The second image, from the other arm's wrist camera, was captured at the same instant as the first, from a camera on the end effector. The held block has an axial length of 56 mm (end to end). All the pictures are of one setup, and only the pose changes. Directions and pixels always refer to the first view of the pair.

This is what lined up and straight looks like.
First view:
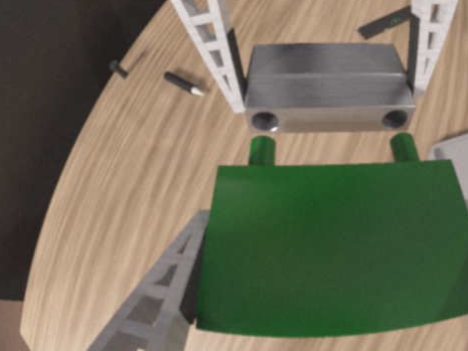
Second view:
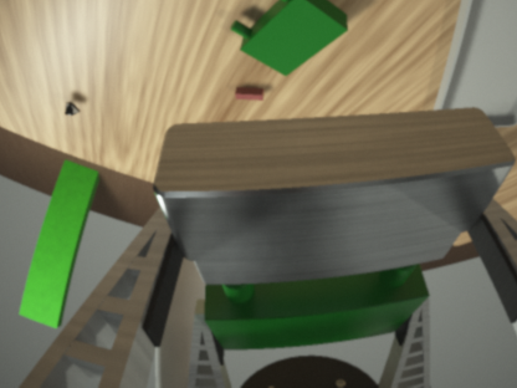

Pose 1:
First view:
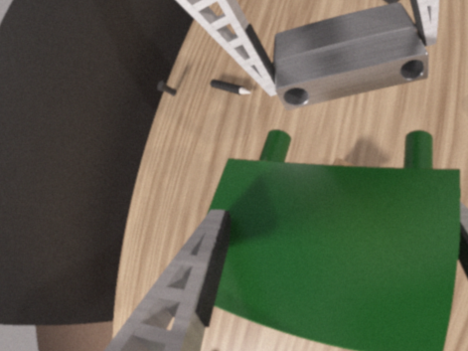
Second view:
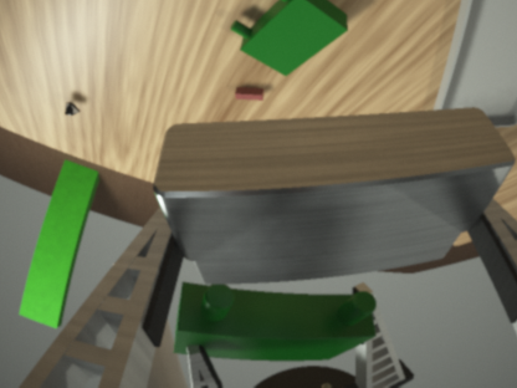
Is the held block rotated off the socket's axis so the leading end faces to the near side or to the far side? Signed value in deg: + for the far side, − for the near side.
-2
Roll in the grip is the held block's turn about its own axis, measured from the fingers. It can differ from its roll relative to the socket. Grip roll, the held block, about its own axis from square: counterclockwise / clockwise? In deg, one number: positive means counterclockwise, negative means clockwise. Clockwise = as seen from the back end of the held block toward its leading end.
19
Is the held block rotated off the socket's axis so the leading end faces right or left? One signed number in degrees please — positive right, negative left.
16
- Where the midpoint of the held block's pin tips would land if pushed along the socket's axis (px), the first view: (336, 81)
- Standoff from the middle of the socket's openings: 24.3 mm

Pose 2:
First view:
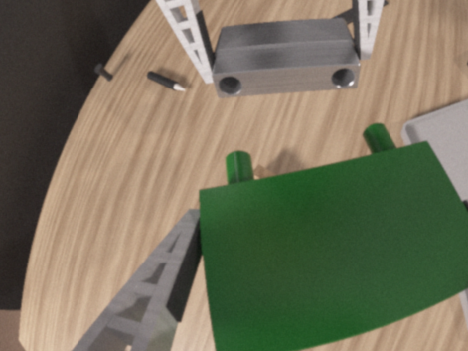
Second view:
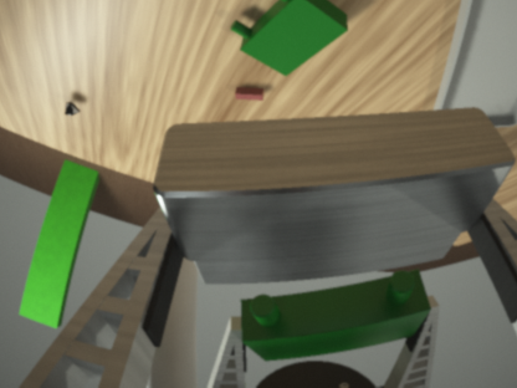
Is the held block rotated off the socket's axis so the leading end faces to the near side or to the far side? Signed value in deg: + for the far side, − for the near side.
0
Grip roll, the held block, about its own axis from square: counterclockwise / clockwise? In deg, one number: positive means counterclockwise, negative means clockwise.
0
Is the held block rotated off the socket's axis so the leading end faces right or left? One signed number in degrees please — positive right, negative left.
-9
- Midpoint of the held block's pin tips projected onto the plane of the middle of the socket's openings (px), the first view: (300, 80)
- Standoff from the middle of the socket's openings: 30.8 mm

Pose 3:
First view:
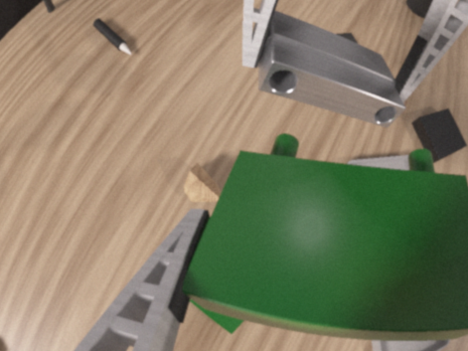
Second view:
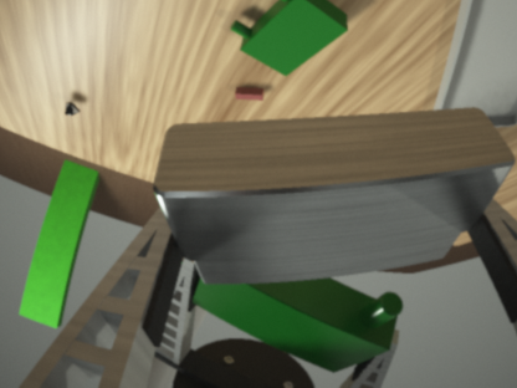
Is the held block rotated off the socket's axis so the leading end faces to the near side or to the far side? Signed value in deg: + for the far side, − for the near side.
12
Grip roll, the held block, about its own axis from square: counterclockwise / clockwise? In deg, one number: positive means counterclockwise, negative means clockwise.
0
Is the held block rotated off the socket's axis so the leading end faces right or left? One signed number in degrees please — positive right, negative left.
13
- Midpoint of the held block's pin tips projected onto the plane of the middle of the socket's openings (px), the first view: (342, 107)
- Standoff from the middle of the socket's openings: 19.2 mm

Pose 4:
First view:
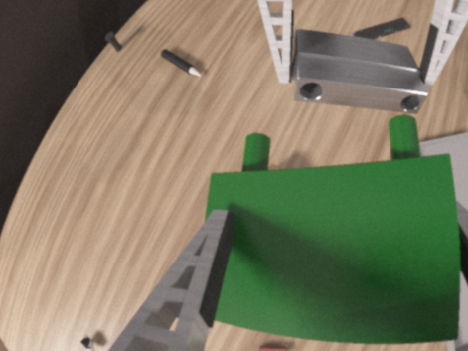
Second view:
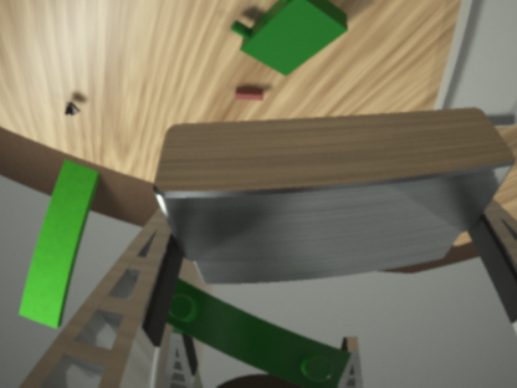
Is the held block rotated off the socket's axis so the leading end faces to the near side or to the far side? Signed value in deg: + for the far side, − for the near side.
-14
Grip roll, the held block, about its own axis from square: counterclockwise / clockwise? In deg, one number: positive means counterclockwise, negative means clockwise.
19
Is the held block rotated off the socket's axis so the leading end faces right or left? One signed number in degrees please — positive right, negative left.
6
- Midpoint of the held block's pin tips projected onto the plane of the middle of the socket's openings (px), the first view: (319, 66)
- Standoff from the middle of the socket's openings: 30.4 mm

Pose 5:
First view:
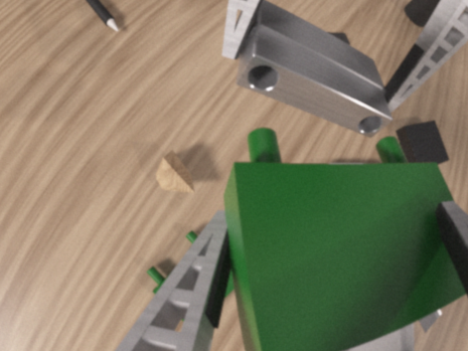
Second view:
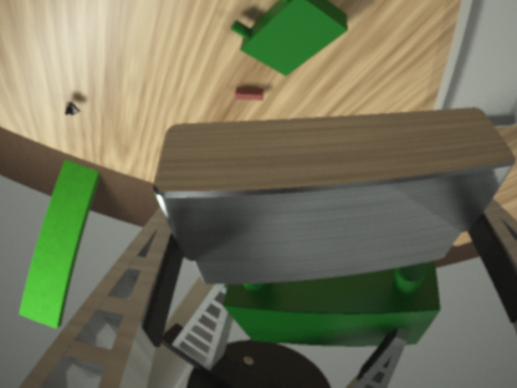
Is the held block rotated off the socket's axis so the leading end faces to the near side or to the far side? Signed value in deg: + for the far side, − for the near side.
-4
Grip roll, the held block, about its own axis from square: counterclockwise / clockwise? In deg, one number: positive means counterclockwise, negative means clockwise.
-22
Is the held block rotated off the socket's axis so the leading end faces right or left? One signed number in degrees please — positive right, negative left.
-8
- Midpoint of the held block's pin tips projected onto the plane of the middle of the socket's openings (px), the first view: (326, 108)
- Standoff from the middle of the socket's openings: 12.8 mm
